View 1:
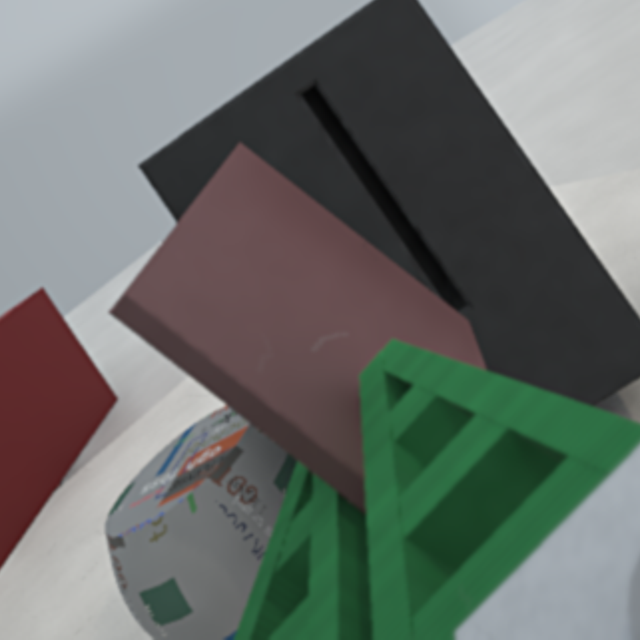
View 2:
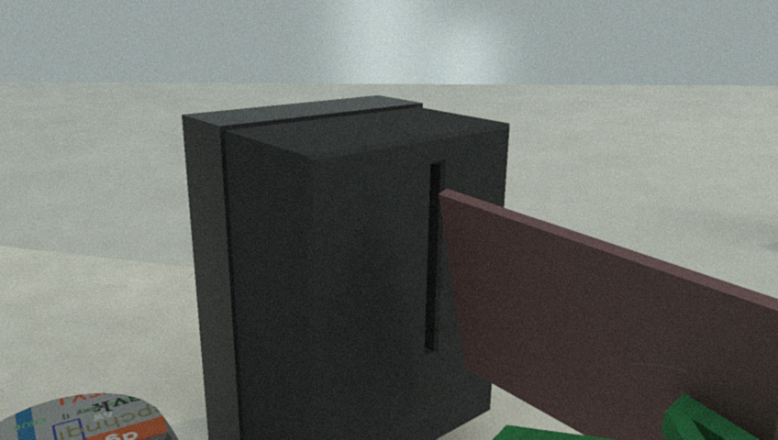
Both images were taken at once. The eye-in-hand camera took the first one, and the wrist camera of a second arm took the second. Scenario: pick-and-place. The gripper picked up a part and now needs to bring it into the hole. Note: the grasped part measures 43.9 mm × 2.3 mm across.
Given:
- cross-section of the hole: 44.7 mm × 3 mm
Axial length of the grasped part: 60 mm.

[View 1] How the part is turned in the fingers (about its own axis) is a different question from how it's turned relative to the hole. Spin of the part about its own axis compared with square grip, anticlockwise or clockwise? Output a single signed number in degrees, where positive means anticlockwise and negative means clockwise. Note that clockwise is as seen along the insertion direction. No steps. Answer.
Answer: 0.1

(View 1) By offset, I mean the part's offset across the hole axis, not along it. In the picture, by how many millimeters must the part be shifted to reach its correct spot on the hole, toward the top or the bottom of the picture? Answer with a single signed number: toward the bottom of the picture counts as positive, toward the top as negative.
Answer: -2.8 mm

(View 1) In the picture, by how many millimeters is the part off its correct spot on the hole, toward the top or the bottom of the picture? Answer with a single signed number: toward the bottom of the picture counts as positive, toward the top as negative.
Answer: +2.8 mm

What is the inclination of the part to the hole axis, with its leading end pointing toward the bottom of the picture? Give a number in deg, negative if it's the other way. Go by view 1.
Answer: -0.7

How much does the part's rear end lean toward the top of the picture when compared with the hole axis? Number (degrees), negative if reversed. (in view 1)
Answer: -0.7

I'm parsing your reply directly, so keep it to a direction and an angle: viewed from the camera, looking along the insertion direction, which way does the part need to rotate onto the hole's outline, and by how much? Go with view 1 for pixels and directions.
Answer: clockwise 17.0°

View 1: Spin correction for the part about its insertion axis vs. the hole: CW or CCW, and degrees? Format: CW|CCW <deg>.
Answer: CW 17.0
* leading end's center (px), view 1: [349, 236]
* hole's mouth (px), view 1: [383, 200]
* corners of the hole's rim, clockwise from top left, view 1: [299, 94], [314, 84], [468, 306], [453, 316]
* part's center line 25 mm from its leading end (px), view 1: [349, 300]
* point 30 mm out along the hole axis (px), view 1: [378, 257]
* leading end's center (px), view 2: [456, 285]
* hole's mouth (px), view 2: [434, 263]
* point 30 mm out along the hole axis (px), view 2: [547, 310]
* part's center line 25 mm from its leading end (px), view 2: [563, 334]
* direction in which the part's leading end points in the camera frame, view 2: [-0.69, -0.28, 0.67]
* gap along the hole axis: 12.0 mm
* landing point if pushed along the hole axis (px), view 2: [415, 268]
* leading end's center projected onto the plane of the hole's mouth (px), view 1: [354, 216]

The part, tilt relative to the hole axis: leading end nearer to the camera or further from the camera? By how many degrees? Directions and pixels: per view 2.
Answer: 3.7° nearer

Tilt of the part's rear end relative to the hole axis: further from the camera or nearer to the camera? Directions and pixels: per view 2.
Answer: further
